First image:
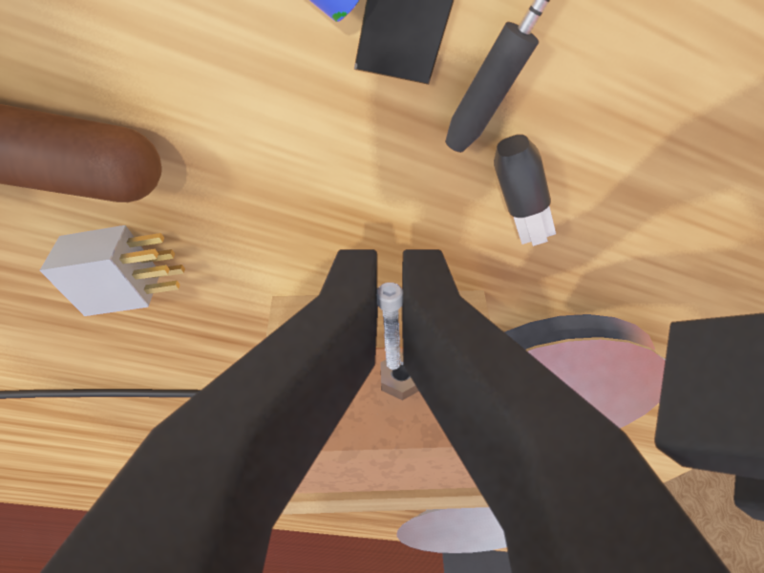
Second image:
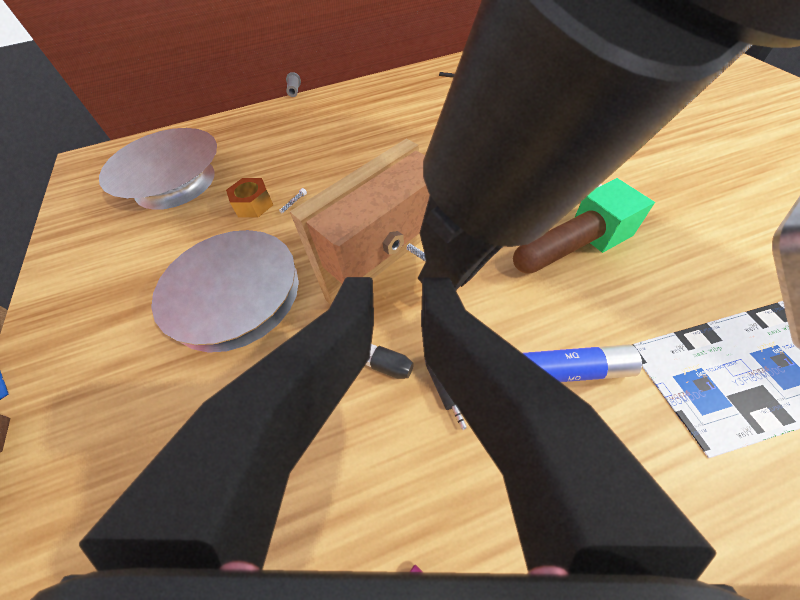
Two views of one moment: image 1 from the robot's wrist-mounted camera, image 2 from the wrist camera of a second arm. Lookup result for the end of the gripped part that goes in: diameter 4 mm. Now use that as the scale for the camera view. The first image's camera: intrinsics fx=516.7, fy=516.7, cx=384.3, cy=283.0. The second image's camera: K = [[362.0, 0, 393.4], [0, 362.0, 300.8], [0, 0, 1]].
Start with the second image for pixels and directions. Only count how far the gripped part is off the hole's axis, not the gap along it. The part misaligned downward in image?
No

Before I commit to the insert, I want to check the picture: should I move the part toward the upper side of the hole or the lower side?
Move it toward the lower side in the picture.

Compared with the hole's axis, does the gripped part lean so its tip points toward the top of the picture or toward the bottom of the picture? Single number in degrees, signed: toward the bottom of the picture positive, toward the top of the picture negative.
2
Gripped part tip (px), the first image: (393, 363)
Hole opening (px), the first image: (401, 371)
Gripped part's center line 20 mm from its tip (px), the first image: (391, 319)
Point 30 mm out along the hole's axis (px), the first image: (403, 306)
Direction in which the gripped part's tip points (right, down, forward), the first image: [0.04, 0.67, 0.74]
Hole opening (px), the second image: (396, 244)
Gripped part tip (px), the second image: (408, 246)
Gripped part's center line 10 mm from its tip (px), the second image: (421, 255)
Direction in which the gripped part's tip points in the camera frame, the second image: [-0.71, -0.55, 0.44]
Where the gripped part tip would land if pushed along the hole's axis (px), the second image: (398, 239)
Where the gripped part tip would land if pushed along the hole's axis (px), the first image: (393, 378)
